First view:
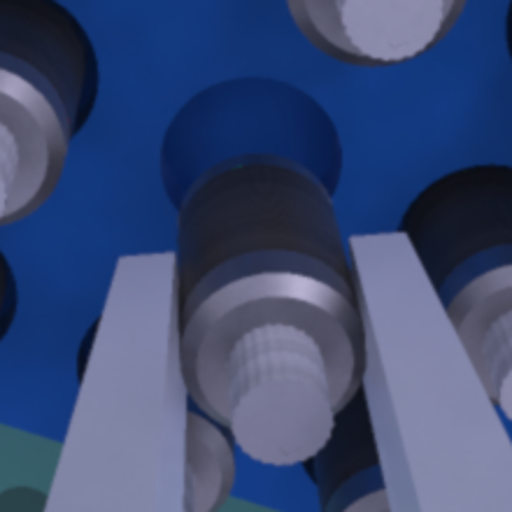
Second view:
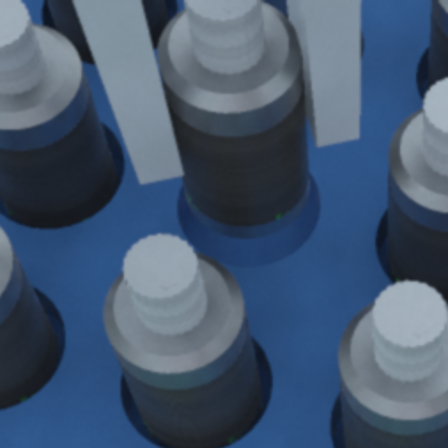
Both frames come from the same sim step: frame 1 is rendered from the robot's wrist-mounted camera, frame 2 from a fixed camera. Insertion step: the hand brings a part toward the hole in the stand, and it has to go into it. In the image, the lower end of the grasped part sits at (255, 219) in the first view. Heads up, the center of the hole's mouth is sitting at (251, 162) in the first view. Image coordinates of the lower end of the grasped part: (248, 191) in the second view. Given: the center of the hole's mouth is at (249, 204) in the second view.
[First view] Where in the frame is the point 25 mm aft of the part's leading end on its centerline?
(266, 303)
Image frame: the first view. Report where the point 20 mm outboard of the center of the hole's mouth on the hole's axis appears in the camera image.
(255, 220)
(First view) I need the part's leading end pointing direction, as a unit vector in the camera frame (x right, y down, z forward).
[-0.03, -0.42, 0.91]
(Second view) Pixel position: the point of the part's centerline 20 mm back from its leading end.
(239, 124)
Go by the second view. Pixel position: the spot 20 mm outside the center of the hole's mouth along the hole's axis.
(238, 142)
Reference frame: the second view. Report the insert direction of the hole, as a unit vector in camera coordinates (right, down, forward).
[-0.03, 0.37, 0.93]
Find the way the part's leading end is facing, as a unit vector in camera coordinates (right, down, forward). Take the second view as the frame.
[-0.05, 0.37, 0.93]
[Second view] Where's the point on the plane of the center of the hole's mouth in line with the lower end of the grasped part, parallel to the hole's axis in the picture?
(253, 223)
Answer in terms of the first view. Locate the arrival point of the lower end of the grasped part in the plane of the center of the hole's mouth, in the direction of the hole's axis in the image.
(253, 189)
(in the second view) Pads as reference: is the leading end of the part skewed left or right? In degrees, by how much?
Left, 1 degree
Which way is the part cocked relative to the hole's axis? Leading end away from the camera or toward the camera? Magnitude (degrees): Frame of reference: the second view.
0 degrees
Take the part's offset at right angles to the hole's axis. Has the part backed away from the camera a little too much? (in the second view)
No
